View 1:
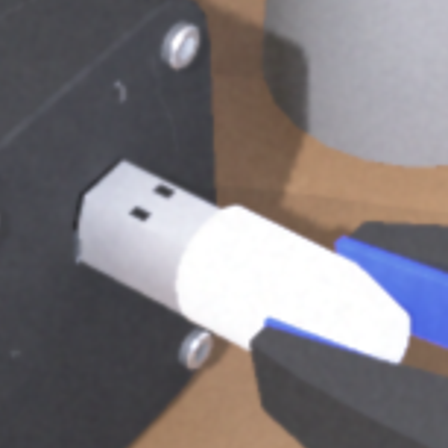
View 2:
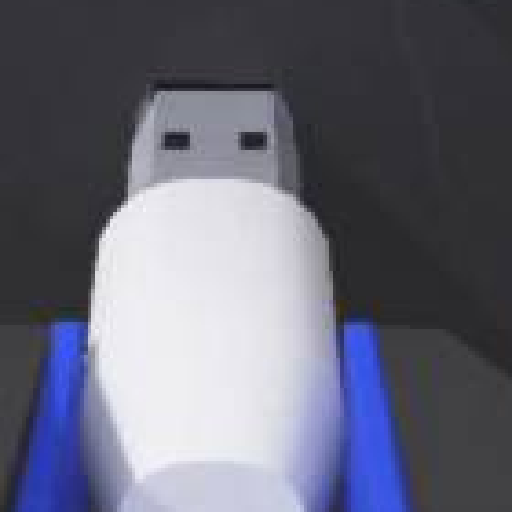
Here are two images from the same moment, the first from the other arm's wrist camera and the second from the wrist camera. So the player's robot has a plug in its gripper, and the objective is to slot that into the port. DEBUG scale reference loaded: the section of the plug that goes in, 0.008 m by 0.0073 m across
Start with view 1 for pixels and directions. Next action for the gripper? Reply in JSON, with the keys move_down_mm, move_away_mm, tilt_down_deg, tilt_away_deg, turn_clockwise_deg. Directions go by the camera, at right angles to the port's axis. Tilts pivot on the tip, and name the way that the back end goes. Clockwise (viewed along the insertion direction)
{"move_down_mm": 0.1, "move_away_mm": 0.0, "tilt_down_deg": 0, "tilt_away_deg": 0, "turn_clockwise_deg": 0}
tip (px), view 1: (104, 206)
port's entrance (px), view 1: (103, 206)
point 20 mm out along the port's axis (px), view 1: (280, 297)
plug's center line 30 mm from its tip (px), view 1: (376, 346)
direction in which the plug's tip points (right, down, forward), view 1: [-0.83, -0.39, 0.41]
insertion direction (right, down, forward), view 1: [-0.83, -0.39, 0.41]
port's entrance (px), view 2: (212, 157)
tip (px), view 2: (214, 157)
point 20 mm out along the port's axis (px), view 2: (210, 374)
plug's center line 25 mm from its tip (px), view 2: (212, 445)
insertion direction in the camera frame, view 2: [-0.01, -0.46, 0.89]
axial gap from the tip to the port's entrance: 0.02 cm
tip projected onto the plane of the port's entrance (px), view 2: (214, 156)
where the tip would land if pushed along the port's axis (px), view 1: (103, 205)
